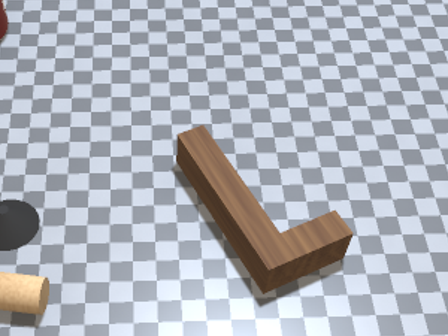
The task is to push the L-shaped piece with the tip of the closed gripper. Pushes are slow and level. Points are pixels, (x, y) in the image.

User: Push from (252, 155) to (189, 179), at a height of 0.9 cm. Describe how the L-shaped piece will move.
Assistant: It slides, and turns counterclockwise by about 30° (seen from above).
